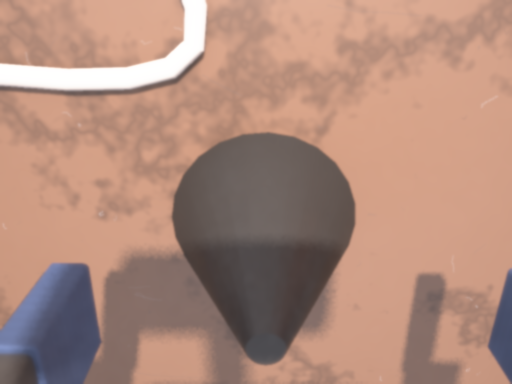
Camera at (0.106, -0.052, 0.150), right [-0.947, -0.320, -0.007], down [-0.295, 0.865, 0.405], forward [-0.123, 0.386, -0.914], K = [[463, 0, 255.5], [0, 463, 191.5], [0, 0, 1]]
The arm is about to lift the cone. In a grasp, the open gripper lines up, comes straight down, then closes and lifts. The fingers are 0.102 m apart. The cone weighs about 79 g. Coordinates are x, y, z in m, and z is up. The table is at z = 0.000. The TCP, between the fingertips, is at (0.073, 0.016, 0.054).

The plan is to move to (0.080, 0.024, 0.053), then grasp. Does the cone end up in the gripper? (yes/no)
yes

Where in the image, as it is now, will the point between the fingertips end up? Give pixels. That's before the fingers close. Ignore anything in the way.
(257, 323)
